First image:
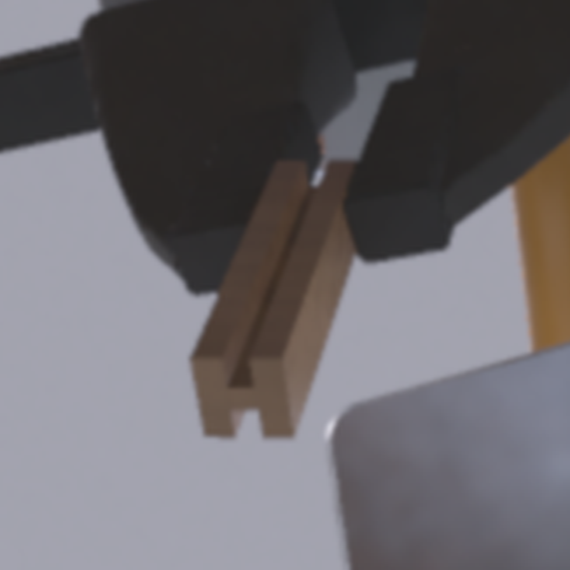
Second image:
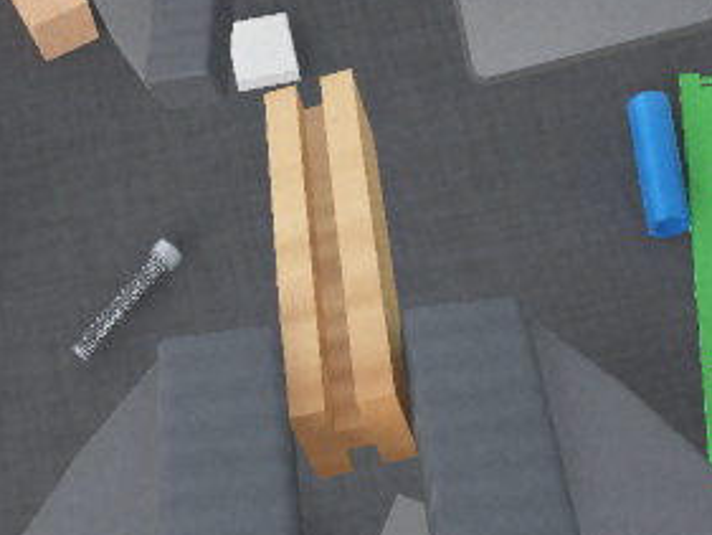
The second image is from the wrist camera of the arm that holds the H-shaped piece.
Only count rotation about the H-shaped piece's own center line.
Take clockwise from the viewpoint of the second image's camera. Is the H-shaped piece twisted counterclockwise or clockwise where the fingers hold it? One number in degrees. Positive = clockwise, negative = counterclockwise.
-11
